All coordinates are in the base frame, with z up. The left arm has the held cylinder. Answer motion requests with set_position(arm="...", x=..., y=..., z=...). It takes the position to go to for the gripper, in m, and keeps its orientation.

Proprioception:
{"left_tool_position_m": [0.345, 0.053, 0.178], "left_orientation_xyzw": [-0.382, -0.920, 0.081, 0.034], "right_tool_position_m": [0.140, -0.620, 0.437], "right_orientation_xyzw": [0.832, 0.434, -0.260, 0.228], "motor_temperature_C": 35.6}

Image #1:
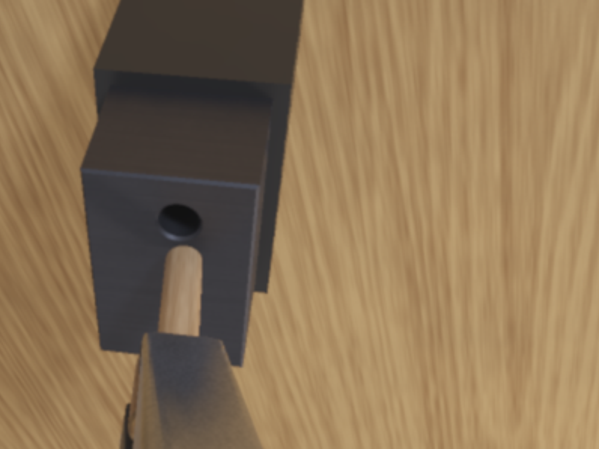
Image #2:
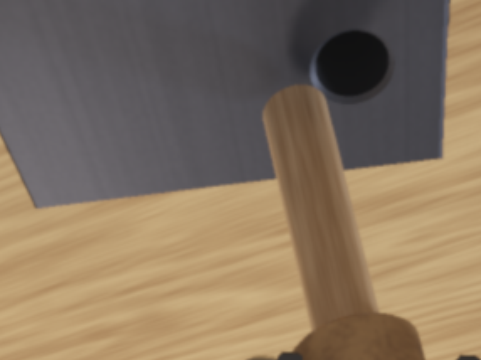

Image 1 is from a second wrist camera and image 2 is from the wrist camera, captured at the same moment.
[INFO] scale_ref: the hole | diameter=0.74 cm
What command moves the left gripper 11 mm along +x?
set_position(arm="left", x=0.356, y=0.053, z=0.178)
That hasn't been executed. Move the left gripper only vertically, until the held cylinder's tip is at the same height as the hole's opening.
set_position(arm="left", x=0.345, y=0.053, z=0.176)
